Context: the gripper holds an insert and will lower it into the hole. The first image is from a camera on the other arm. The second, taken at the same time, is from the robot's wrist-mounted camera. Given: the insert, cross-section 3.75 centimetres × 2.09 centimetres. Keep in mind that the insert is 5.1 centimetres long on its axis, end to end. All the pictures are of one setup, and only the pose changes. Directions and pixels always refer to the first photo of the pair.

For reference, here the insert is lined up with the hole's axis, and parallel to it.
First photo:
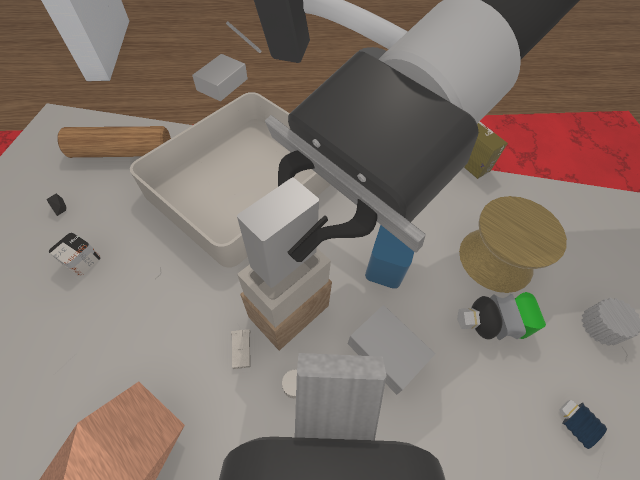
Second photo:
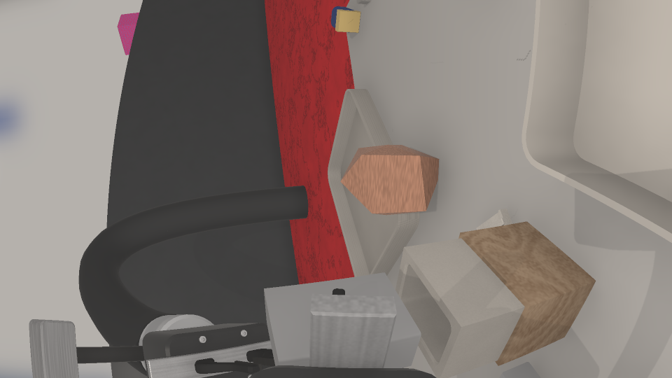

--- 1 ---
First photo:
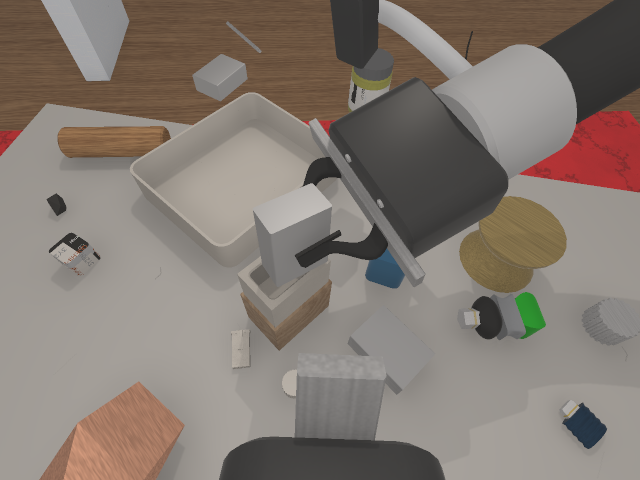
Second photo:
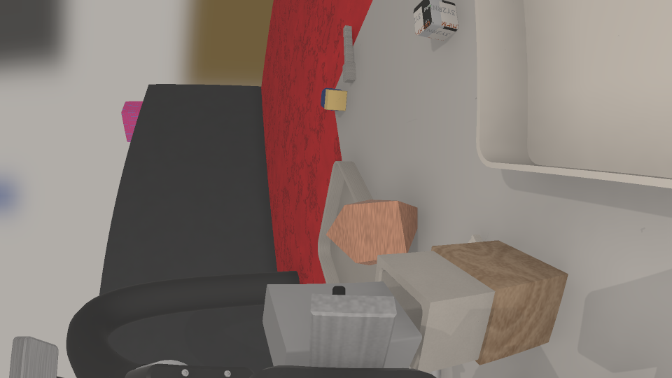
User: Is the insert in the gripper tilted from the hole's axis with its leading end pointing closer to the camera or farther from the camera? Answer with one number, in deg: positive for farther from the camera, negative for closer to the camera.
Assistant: -6
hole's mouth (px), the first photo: [284, 267]

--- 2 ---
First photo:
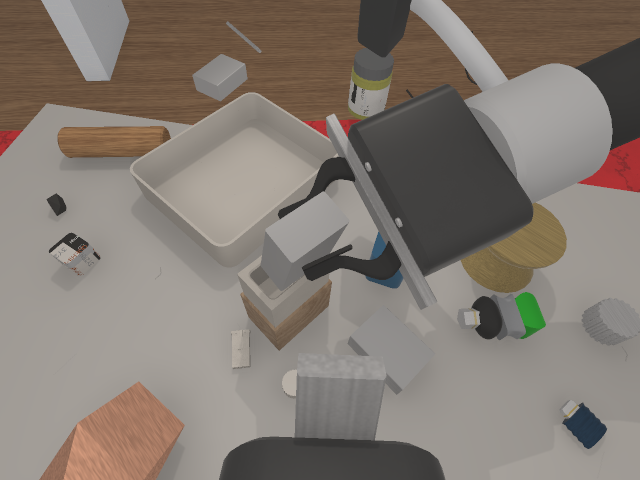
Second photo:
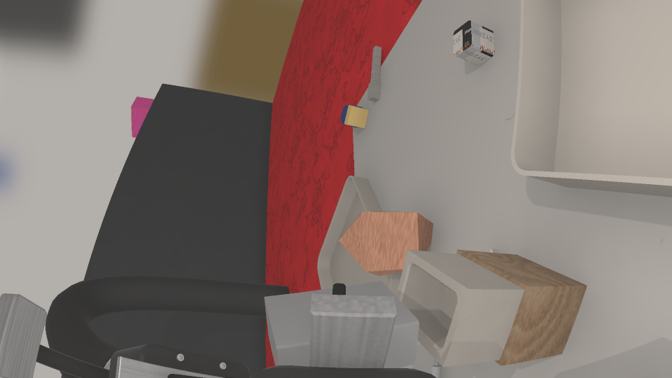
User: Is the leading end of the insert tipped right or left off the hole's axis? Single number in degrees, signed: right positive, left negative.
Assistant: -8
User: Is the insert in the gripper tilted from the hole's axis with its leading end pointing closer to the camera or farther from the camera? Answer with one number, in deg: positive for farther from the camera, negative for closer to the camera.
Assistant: 11
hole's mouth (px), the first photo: [284, 267]
